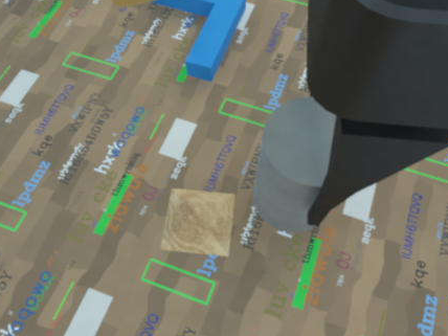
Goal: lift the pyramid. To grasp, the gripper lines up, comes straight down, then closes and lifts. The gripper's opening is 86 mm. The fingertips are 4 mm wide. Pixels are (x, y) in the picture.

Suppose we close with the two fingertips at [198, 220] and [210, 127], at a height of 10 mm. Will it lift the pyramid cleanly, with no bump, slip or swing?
No
